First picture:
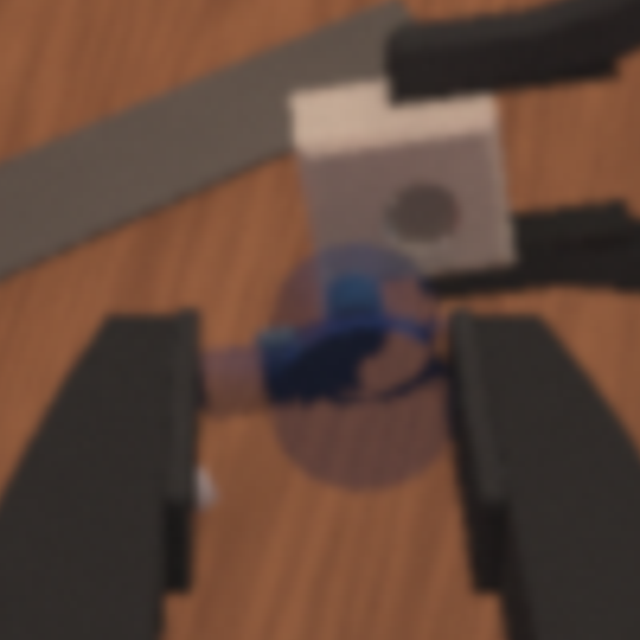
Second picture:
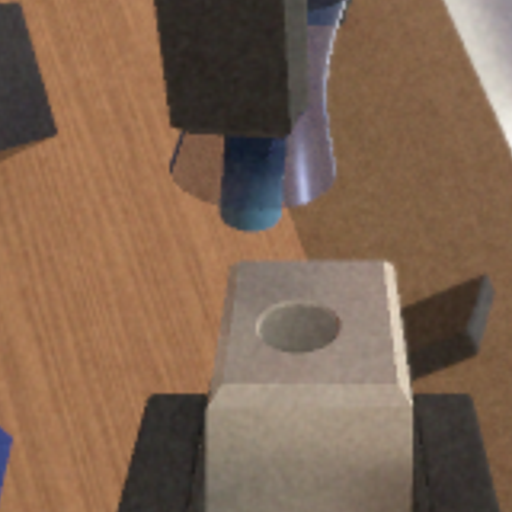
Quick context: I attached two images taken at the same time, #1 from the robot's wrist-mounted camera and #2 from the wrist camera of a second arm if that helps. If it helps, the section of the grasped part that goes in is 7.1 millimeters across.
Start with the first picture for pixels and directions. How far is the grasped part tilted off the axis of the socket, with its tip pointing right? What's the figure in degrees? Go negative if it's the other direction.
-1

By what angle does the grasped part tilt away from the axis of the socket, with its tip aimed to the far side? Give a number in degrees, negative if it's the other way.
+3

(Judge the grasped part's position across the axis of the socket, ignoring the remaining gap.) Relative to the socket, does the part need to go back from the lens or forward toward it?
Forward toward the lens, 6 mm.

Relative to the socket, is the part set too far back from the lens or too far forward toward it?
Too far back from the lens, 6 mm.
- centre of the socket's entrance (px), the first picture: [422, 217]
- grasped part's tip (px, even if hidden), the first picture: [352, 300]
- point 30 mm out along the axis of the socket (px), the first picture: [444, 347]
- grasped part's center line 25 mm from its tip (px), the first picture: [363, 404]
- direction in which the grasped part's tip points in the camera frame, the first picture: [0.00, -0.46, 0.89]
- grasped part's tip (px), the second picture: [250, 215]
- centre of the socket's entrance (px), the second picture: [298, 325]
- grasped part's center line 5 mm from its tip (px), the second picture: [253, 171]
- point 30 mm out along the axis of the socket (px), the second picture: [301, 38]
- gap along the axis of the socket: 7 mm
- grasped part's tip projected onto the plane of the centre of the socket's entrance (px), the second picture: [249, 273]
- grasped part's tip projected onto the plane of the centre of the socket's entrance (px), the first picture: [350, 273]
